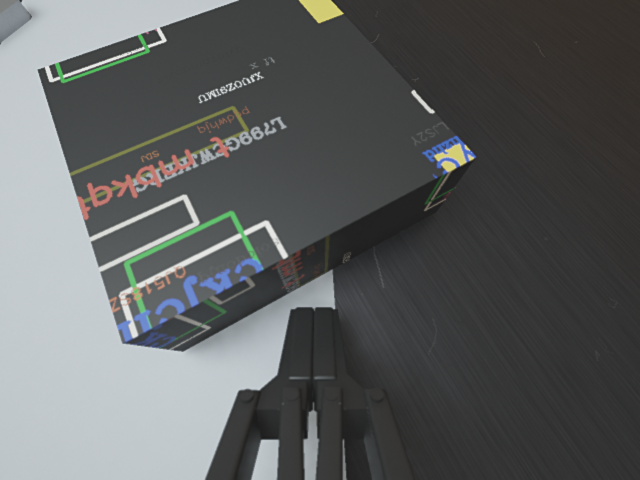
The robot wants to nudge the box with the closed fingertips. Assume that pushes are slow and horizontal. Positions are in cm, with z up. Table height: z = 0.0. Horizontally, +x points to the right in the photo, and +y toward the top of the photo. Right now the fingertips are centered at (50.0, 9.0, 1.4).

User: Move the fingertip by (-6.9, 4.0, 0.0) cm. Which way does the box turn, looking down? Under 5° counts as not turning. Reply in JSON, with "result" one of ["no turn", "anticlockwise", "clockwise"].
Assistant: {"result": "clockwise"}
